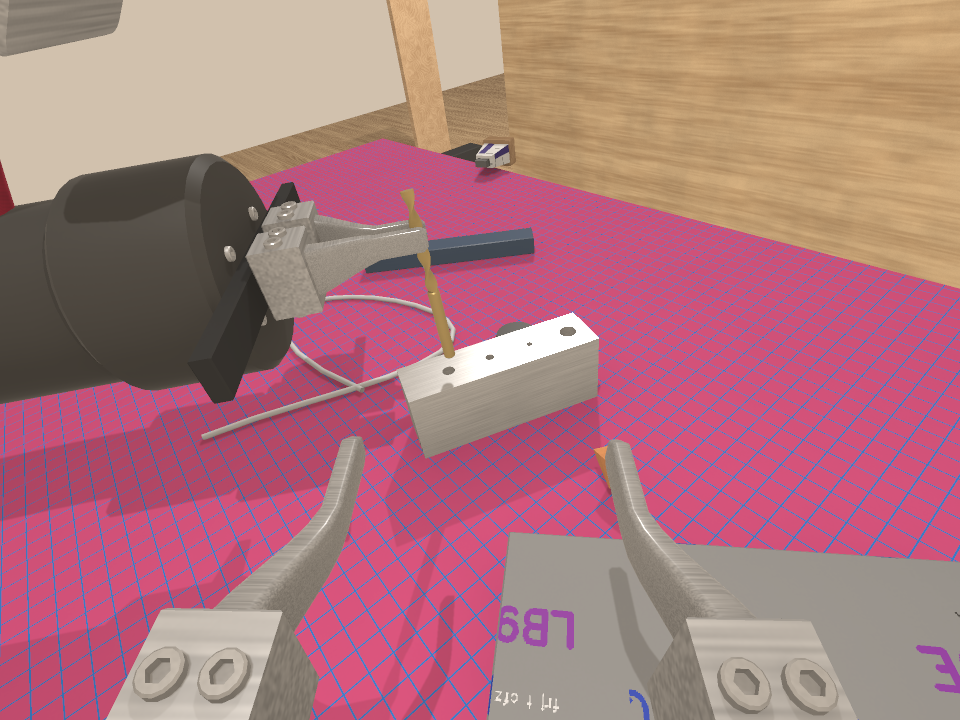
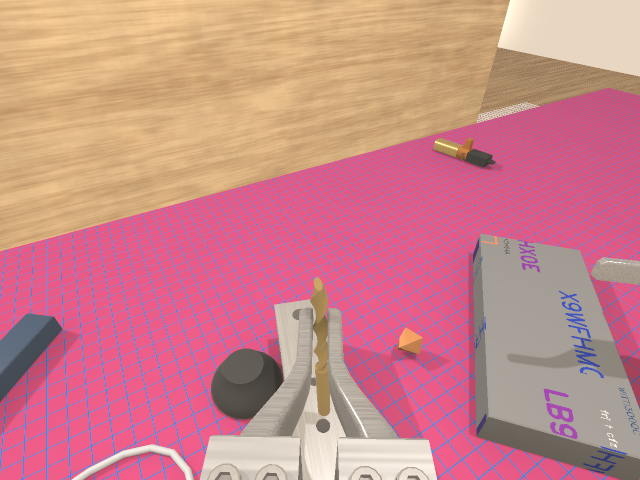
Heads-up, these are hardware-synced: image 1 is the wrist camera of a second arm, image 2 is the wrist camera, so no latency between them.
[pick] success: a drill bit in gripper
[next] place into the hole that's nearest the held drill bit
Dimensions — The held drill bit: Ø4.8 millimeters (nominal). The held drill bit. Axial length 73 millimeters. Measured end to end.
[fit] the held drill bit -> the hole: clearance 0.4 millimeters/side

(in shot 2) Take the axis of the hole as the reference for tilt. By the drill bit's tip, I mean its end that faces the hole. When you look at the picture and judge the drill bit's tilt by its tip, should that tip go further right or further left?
The tip should go further left.
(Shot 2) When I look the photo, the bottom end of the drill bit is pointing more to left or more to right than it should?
right
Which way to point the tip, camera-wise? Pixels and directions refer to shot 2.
Toward the camera.
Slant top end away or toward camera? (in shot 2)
away
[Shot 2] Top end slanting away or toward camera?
toward
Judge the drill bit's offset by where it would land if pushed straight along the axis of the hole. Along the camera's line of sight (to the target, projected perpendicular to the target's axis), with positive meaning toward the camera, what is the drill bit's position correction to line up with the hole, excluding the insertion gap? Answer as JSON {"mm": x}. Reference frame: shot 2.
{"mm": 2.1}
